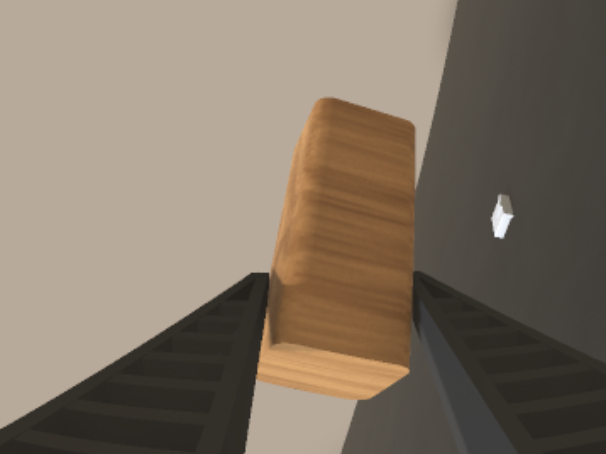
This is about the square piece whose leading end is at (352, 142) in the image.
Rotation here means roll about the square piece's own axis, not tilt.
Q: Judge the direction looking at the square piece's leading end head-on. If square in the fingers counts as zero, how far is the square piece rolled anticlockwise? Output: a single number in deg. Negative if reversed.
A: 16.7
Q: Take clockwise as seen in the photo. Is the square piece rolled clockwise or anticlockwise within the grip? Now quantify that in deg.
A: 16.7° clockwise
